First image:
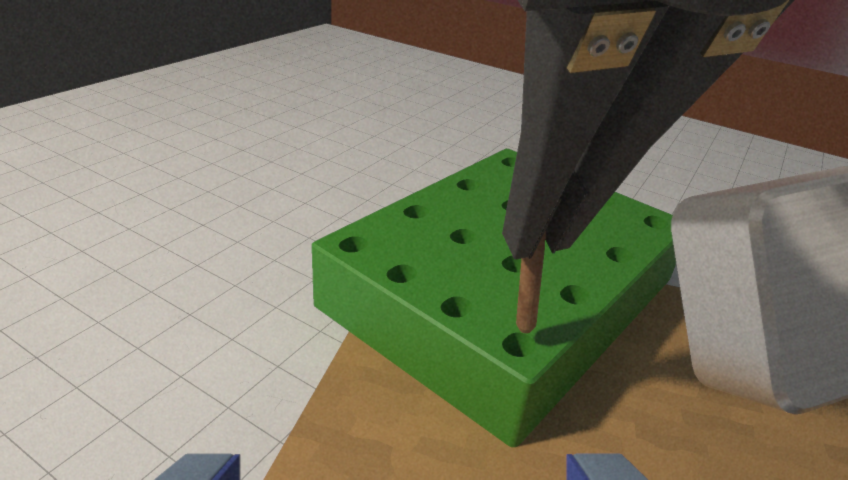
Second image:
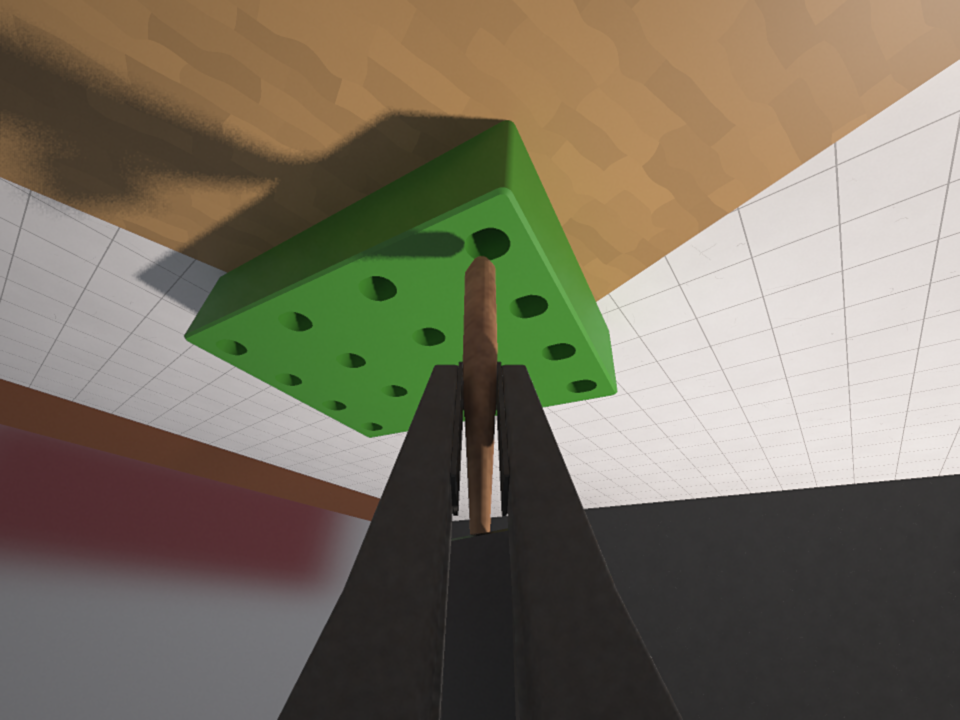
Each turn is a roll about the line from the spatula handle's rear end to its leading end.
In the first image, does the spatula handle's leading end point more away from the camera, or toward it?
away

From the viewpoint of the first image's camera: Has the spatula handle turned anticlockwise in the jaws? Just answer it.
no

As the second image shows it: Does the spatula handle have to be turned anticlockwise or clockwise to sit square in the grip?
anticlockwise

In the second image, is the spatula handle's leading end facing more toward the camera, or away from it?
away
